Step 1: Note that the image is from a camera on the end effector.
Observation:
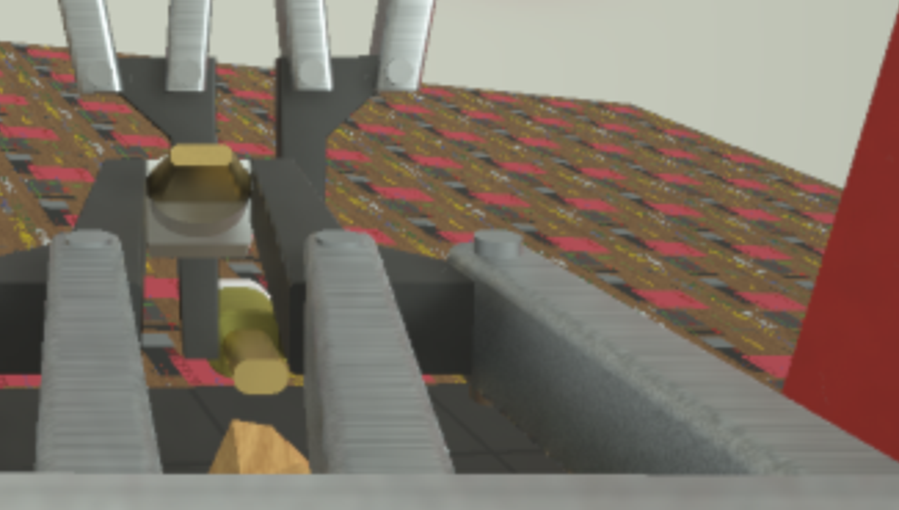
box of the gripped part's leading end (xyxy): [147, 181, 246, 258]

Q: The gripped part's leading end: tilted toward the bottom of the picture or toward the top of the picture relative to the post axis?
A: down

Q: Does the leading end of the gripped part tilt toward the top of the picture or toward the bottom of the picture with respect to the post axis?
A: down

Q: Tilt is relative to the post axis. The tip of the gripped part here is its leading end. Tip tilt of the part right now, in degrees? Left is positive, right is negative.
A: -2°

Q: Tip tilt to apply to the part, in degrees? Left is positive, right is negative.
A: +2°
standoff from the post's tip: 0.0027 m
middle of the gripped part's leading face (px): (196, 219)
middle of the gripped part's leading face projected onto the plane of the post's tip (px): (195, 217)
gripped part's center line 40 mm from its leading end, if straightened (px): (215, 260)

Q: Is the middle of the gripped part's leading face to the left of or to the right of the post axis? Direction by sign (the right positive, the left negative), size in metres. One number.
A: -0.0103

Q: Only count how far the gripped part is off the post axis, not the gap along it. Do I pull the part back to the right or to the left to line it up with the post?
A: right

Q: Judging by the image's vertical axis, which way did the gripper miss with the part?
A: Up

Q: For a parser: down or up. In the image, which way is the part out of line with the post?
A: up
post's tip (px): (260, 376)
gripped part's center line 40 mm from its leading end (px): (200, 167)
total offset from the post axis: 0.0272 m
